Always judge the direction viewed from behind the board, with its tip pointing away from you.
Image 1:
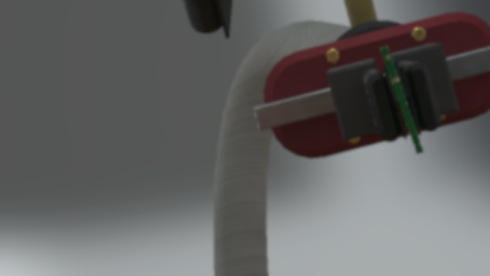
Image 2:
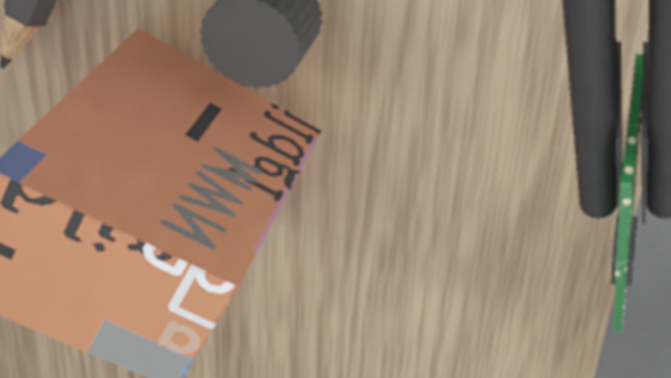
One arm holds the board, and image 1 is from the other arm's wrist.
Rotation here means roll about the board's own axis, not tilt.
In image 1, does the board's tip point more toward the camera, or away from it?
toward
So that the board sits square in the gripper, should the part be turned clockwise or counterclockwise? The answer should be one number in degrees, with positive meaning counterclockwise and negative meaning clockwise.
5
